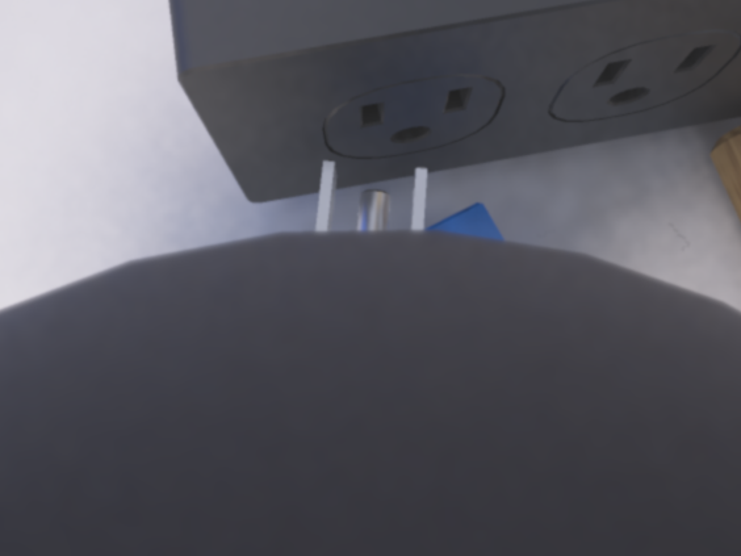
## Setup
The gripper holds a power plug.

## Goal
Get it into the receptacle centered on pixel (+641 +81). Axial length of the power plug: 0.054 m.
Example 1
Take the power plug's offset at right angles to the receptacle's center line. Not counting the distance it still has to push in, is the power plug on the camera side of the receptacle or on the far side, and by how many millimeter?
On the camera side, 12.0 mm.
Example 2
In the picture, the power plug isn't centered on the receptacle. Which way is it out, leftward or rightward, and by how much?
Leftward, 41.7 mm
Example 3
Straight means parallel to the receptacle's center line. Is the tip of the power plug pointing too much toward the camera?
No
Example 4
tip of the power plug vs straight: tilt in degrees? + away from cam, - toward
+5°
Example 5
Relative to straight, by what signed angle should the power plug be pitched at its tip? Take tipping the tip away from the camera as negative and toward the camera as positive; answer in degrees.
+5°
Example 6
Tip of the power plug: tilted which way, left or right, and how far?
15° to the right
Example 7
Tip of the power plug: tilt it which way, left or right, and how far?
15° to the left
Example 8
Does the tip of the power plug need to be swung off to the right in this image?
No.
